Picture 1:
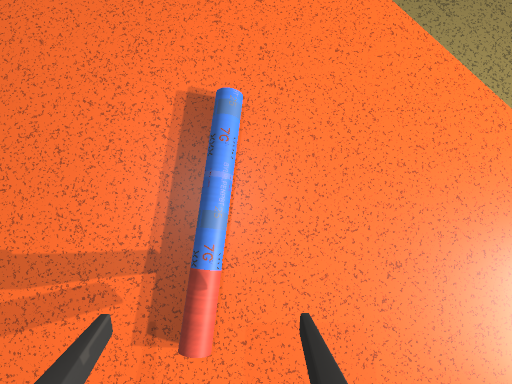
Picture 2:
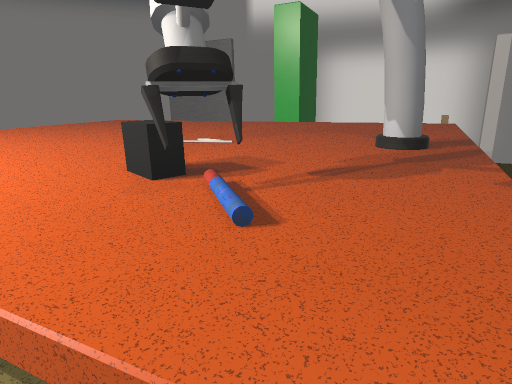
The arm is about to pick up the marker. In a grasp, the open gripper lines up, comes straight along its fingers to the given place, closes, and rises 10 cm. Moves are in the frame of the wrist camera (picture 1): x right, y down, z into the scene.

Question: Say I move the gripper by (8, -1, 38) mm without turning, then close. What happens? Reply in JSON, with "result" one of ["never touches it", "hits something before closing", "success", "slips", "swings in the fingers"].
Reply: {"result": "success"}

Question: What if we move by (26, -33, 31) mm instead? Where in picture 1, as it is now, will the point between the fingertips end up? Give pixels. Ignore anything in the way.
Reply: (270, 225)

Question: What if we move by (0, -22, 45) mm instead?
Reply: (220, 243)

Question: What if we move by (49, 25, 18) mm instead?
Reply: (323, 360)

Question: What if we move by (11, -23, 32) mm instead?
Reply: (238, 247)

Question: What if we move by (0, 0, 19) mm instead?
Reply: (213, 303)

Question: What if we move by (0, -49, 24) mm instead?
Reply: (215, 193)
